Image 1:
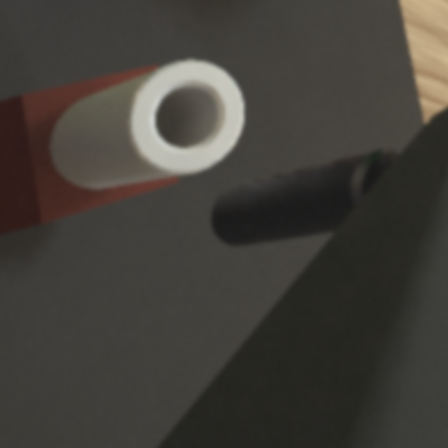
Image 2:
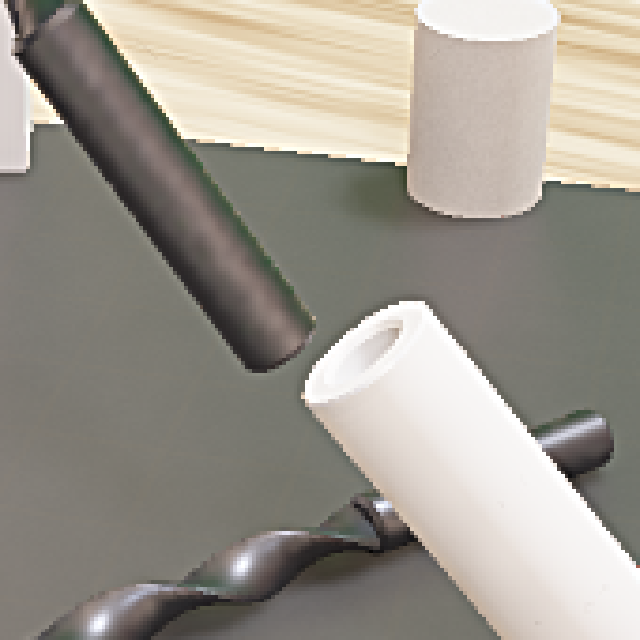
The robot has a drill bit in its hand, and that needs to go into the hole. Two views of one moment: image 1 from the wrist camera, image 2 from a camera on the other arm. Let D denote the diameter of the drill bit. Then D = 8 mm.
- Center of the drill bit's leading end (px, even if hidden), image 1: [239, 214]
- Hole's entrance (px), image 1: [188, 116]
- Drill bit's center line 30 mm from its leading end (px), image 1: [349, 193]
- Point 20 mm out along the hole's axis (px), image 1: [243, 101]
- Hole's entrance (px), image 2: [363, 351]
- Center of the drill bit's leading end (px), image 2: [285, 350]
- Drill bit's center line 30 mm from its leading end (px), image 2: [97, 95]
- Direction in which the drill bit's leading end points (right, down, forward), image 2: [0.58, 0.78, 0.24]
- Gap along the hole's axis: 9.6 mm
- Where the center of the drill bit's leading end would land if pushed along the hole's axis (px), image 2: [346, 424]
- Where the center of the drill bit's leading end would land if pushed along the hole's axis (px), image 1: [212, 216]

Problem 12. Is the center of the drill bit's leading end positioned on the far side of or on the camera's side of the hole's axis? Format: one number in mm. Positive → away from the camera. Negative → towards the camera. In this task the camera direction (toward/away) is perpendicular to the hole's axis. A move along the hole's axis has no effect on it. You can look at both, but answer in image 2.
-13.2

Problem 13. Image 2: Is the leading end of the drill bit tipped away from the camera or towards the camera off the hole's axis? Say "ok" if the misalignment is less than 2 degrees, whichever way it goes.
ok
